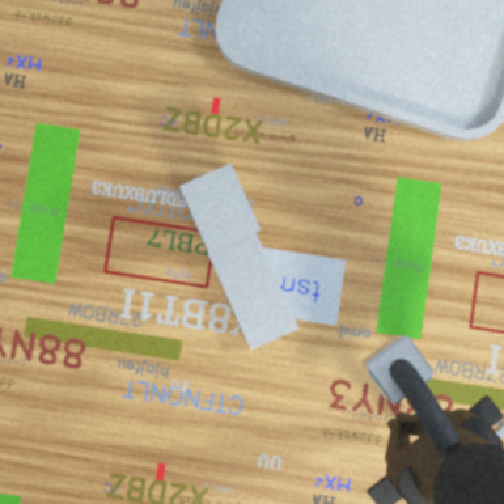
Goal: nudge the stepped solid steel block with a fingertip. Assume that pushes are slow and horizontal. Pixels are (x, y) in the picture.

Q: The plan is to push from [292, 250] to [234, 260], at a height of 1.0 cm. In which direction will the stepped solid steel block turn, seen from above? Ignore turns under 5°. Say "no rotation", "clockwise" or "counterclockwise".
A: clockwise
